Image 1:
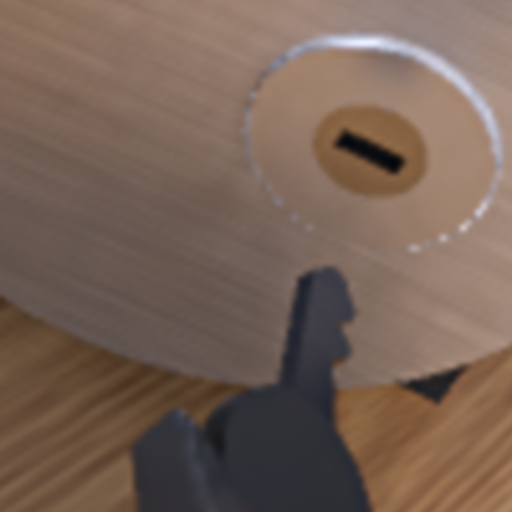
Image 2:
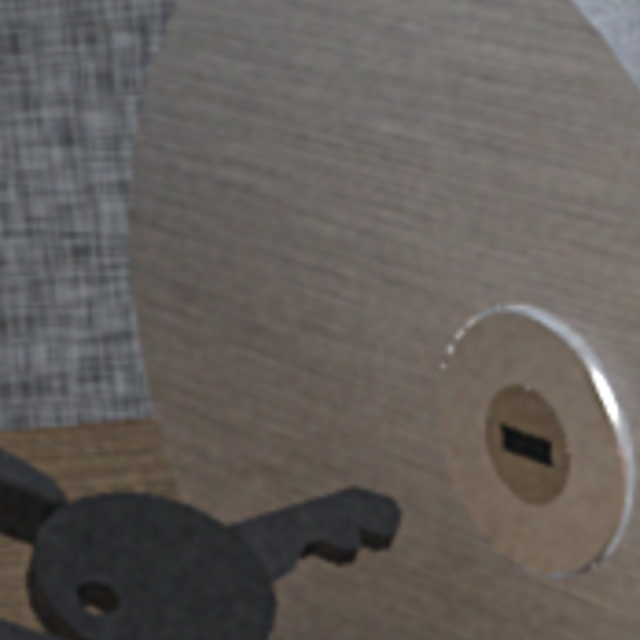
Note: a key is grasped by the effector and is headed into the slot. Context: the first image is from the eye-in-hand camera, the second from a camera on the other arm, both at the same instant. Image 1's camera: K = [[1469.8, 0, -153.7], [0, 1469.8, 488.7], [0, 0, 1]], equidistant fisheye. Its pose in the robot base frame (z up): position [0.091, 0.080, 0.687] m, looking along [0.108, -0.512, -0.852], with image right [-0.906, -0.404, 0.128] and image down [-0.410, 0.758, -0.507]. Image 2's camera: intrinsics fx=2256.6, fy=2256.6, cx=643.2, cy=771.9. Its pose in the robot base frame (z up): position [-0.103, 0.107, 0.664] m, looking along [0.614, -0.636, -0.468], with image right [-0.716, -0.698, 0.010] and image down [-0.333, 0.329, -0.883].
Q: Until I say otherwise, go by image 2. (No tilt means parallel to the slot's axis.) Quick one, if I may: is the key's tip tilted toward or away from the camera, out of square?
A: Away

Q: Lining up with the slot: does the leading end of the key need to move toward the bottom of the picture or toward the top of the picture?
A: Up

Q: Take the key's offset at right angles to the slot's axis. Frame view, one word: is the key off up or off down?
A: down

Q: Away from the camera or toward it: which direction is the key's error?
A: Away from the camera.

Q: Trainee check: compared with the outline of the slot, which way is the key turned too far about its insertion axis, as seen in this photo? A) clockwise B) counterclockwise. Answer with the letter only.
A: A
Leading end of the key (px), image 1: (330, 276)
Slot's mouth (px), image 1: (370, 151)
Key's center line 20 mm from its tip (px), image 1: (307, 415)
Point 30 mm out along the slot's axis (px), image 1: (319, 333)
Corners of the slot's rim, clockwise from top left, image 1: (342, 127), (407, 158), (397, 175), (333, 145)
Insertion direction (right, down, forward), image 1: [0.40, -0.76, 0.51]
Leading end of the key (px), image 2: (393, 511)
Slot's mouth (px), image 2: (527, 445)
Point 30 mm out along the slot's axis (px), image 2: (309, 515)
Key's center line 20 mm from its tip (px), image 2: (247, 559)
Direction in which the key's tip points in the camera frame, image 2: [0.64, -0.32, 0.70]
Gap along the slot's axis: 19.1 mm
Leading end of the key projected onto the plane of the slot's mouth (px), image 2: (527, 467)
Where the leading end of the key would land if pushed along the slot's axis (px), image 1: (361, 166)
